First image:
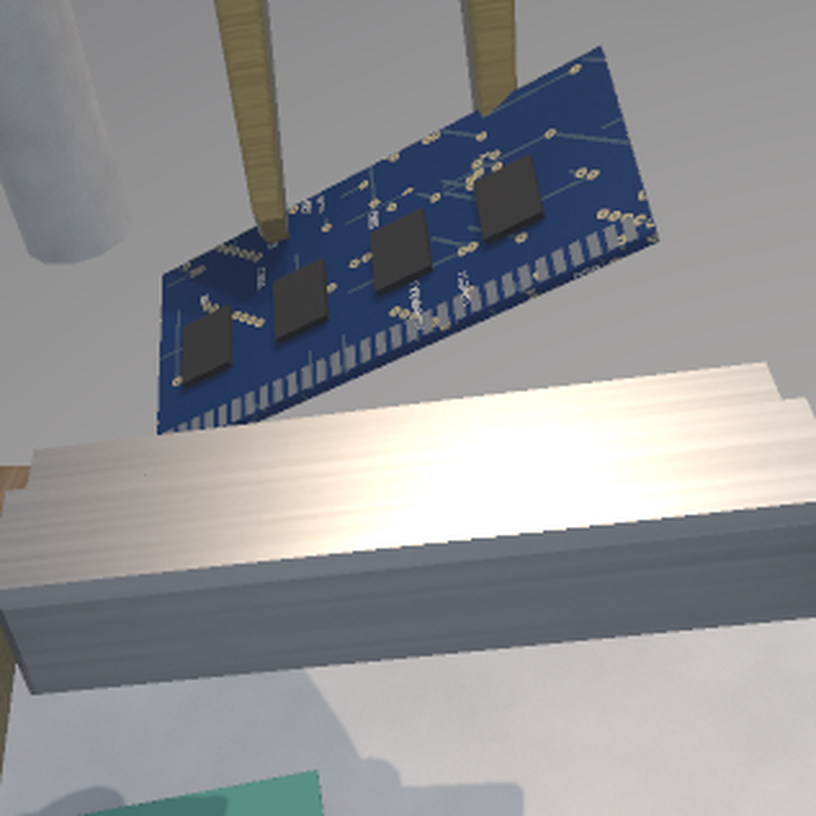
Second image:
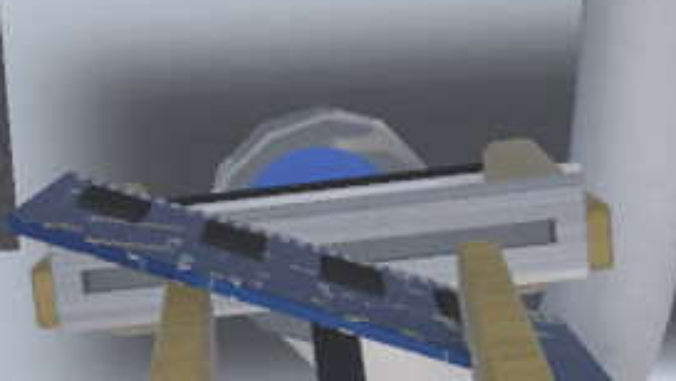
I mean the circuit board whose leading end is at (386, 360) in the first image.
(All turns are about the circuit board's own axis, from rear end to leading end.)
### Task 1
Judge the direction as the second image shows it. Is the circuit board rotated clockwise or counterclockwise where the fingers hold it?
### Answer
Clockwise
